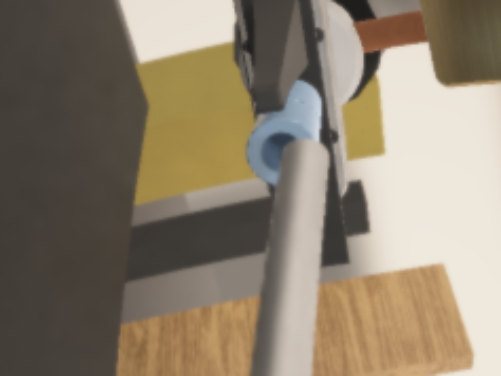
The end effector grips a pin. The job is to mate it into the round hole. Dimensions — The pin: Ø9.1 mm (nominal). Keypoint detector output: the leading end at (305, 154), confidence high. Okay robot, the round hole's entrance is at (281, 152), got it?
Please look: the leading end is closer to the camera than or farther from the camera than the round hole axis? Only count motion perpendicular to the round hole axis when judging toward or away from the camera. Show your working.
Leading end at (305, 154), round hole at (281, 152)
Gap along the axis ≈ 17.0 mm
Pushed straight in, it lands at (308, 132)
Its miss has a component of 24.3 px closer to the camera
Scale that way ≈ 4.37 px/mm
Offset = 24.3 / 4.37 = 5.6 mm
Answer: closer
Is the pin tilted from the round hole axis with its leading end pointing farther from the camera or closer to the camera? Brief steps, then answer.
Leading end at (305, 154)
30 mm back along its center line: (291, 272)
If it were straight, that would be at (298, 210)
The difference has a component of 68.6 px farther from the camera
At about 5.76 px/mm, that's 68.6 / 5.76 = 11.9 mm
Its back end leans asin(11.9 / 30) = 23° that way, so its leading end points closer to the camera
Answer: closer
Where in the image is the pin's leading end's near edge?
(309, 139)
